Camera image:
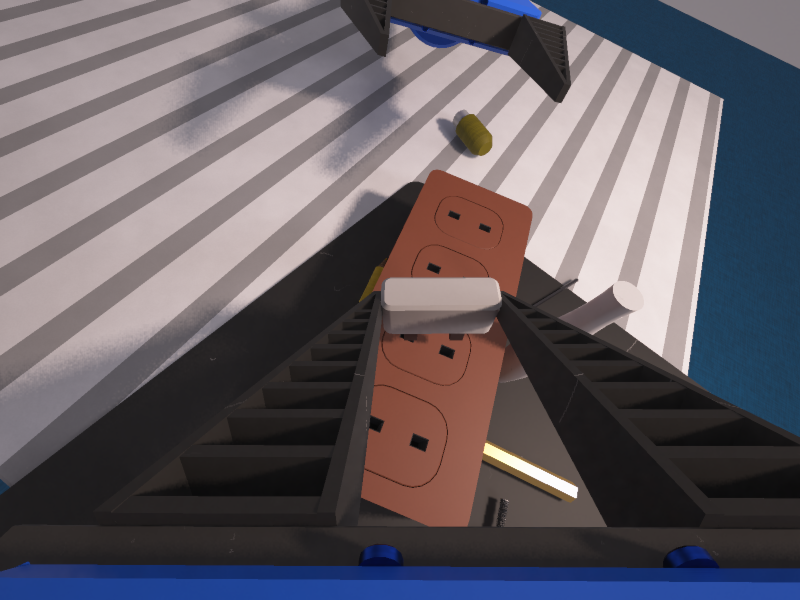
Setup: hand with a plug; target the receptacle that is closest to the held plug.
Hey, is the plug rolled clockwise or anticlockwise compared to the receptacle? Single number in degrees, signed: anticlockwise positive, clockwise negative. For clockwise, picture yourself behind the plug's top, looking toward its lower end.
20
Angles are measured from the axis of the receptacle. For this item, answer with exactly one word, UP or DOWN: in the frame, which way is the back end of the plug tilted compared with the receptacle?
UP
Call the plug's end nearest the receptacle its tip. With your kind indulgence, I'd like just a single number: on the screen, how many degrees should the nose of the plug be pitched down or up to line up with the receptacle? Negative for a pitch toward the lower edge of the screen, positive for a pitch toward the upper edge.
+4°
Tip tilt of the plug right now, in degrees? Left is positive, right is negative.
-11°
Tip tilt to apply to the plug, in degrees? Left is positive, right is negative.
+11°
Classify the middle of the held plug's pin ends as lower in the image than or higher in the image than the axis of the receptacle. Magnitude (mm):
1 mm lower
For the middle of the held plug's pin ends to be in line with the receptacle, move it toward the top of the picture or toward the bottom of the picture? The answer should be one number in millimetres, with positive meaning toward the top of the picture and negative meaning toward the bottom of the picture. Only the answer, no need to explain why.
1
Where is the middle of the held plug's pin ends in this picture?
(432, 337)
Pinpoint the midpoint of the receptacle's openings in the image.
(427, 343)
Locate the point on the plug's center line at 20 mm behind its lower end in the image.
(436, 317)
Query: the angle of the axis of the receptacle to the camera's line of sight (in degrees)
25
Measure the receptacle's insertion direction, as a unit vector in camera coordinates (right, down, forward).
[-0.18, 0.46, 0.87]
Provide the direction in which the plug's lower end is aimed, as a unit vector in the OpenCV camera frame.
[0.01, 0.52, 0.85]
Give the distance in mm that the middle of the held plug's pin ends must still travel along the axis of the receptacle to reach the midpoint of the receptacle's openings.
12 mm
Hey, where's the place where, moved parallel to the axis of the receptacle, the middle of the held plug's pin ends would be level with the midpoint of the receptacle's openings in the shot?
(426, 345)
